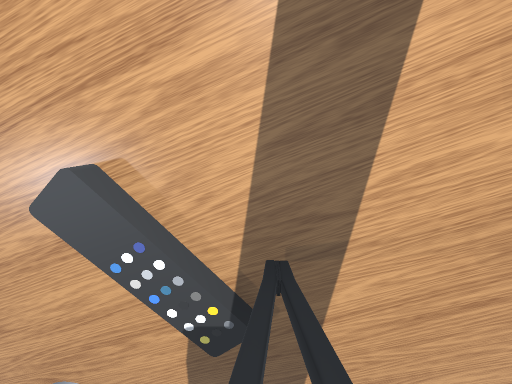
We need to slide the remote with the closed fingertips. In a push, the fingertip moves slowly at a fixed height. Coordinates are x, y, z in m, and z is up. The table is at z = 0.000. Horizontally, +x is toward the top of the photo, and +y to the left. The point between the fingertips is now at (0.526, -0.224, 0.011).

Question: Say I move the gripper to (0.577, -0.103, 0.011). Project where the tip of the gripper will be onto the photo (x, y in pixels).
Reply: (71, 189)

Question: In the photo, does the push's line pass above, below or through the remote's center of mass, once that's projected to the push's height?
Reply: Above it

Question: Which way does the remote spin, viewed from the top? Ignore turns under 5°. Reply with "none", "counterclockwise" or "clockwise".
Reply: counterclockwise
